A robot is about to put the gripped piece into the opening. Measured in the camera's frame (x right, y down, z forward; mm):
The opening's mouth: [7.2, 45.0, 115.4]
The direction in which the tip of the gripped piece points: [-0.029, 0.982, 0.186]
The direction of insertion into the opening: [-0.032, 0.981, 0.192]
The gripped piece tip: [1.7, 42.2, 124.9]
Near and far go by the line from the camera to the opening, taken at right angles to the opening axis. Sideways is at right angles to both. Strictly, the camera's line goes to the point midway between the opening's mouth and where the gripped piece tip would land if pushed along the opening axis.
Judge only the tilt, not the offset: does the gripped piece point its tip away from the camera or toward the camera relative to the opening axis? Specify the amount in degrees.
0 deg
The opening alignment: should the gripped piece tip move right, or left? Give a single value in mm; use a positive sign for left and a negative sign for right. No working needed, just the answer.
-6
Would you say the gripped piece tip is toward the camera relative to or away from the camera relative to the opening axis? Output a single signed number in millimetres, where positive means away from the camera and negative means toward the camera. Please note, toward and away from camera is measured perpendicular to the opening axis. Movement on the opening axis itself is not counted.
+10
